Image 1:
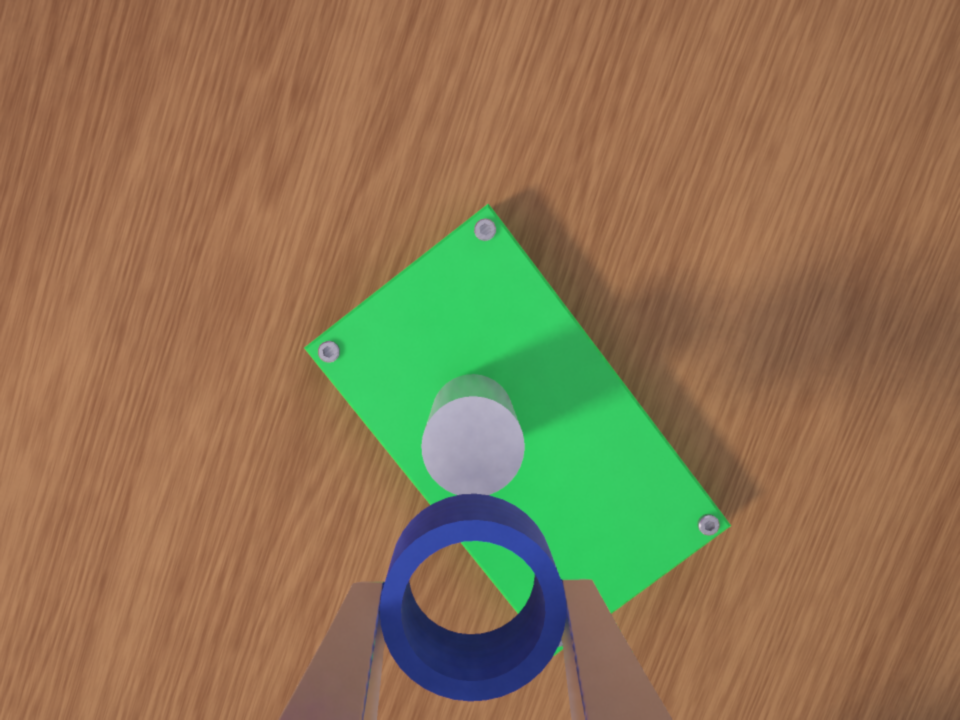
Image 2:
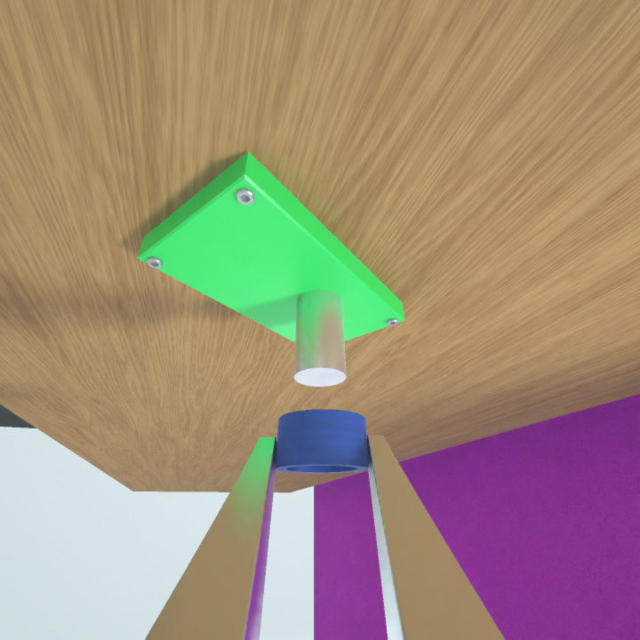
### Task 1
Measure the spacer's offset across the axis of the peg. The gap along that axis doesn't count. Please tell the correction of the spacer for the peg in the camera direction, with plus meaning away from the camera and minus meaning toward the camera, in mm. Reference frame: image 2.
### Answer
+20 mm
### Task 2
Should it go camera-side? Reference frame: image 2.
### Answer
No.
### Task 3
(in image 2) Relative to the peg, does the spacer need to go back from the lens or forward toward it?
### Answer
Back from the lens, 20 mm.
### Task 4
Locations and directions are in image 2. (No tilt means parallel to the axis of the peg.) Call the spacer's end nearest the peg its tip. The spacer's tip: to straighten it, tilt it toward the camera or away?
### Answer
Away, by 1.9°.
